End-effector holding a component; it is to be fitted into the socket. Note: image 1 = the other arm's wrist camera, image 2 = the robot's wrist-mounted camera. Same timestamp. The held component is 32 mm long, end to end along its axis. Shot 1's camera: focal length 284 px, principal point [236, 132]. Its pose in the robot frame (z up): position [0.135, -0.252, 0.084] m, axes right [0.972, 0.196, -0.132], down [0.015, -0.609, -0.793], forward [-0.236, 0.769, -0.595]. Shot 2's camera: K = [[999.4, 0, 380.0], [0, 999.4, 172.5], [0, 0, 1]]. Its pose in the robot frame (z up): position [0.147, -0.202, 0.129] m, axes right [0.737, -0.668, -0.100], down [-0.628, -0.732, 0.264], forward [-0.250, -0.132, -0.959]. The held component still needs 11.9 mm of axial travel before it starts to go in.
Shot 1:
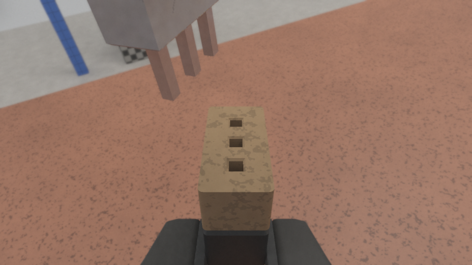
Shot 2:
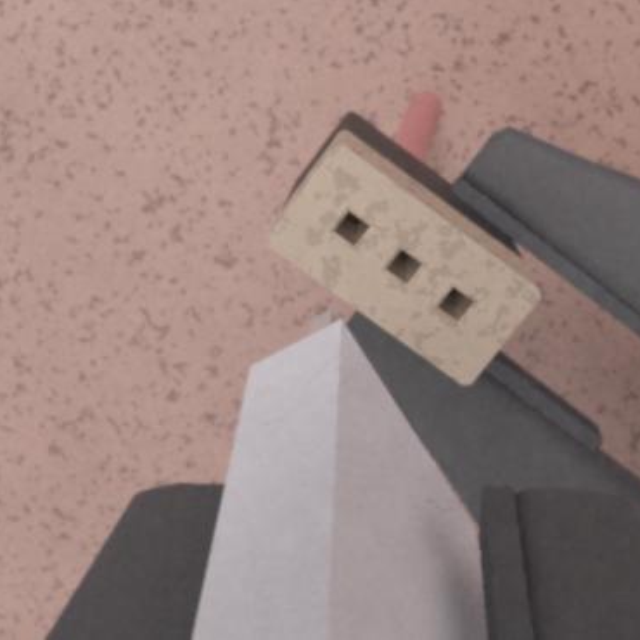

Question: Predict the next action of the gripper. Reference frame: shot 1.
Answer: Swing the component's tail end 6 degrees right and 6 degrees farther from the camera, pivoting on its tip. Twist it 24 degrees counterclockwise, as seen from its tail end. Shift the component 5 mm right. Then slide it straight in.
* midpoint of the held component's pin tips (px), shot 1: [193, 72]
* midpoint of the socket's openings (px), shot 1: [235, 141]
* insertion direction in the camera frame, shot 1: [0.00, 0.79, 0.61]
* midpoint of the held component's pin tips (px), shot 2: [365, 382]
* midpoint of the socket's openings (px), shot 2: [404, 267]
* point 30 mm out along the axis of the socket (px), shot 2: [414, 432]
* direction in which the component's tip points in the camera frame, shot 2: [-0.02, -0.31, 0.95]
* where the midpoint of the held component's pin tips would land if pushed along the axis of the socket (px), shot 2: [368, 325]
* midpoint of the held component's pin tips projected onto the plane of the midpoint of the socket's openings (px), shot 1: [200, 143]
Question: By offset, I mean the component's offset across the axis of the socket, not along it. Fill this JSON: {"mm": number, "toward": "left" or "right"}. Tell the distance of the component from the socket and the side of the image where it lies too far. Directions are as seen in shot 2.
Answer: {"mm": 3, "toward": "left"}
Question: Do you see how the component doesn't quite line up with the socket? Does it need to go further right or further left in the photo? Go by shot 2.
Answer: It needs to go further right.
